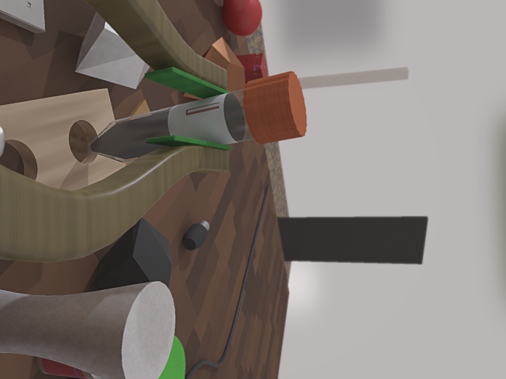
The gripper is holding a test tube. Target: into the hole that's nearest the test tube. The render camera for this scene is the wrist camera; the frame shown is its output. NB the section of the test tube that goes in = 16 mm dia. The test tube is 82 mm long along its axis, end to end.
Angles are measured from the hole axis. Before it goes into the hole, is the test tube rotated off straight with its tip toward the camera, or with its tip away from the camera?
It's rotated with its tip away from the camera.
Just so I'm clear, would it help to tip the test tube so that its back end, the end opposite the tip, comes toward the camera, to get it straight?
No
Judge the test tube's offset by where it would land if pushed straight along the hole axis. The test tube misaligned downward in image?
Yes
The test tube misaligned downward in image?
Yes
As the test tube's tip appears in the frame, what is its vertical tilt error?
Tip tilted down
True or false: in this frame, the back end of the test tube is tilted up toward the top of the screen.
True
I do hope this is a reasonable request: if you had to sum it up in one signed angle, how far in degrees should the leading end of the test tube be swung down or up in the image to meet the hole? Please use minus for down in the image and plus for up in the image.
+7°
